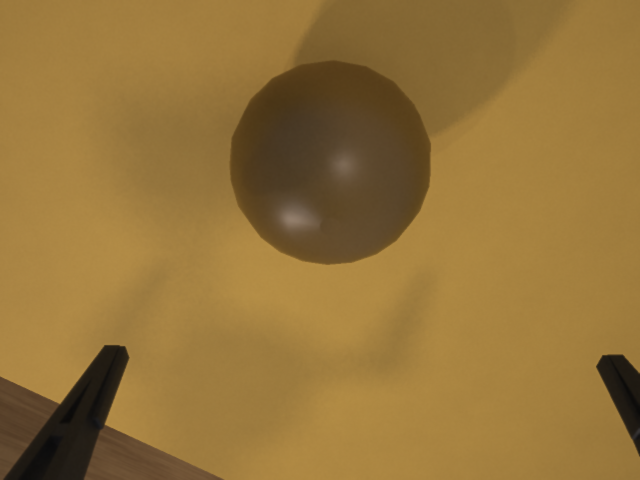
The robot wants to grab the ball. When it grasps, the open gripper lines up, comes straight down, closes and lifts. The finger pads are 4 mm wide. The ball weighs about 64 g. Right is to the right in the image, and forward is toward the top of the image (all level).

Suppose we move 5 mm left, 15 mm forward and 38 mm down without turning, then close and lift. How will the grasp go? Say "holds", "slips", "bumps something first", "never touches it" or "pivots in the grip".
slips

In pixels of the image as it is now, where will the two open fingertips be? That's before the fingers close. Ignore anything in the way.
(140, 199) and (539, 206)

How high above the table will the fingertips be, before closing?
51 mm

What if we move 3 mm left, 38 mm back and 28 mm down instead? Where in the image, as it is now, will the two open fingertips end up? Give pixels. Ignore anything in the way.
(174, 356) and (510, 362)

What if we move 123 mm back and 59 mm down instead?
(229, 416) and (454, 420)

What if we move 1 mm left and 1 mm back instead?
(123, 353) and (591, 362)
